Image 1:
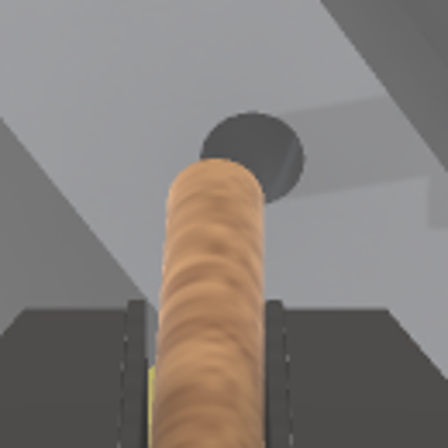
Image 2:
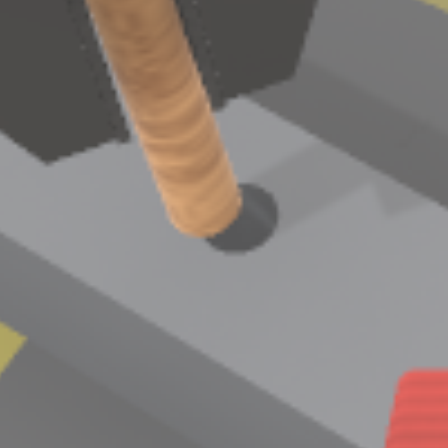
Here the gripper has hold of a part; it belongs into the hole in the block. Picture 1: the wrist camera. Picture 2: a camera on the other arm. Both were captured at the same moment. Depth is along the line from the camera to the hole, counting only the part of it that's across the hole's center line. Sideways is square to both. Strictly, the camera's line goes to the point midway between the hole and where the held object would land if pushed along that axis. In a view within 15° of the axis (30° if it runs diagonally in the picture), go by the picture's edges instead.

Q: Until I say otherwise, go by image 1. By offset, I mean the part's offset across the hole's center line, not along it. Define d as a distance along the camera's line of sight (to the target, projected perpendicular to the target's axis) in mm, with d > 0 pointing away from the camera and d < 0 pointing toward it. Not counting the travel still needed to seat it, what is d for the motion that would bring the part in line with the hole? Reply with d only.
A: -1
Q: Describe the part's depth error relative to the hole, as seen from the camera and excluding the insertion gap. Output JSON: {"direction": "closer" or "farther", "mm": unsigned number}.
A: {"direction": "farther", "mm": 1}
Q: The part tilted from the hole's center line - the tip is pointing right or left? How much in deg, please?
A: 0.6° right
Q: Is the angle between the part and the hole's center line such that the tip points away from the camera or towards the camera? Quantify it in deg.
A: 0.4° away
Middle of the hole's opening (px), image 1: (252, 159)
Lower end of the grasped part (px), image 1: (215, 202)
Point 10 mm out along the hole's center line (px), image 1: (253, 229)
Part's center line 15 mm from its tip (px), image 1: (211, 316)
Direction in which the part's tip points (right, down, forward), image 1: [0.02, -0.34, 0.94]
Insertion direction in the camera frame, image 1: [0.01, -0.34, 0.94]
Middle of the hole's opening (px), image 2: (239, 218)
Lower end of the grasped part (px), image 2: (204, 204)
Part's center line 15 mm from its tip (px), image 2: (170, 110)
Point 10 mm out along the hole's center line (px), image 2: (220, 158)
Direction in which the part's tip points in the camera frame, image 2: [0.05, 0.62, 0.79]
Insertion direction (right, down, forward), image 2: [0.04, 0.62, 0.79]
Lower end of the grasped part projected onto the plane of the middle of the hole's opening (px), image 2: (214, 233)
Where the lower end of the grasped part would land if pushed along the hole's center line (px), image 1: (216, 167)
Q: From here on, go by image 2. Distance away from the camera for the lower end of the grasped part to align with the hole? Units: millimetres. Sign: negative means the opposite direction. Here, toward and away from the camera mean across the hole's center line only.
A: +1
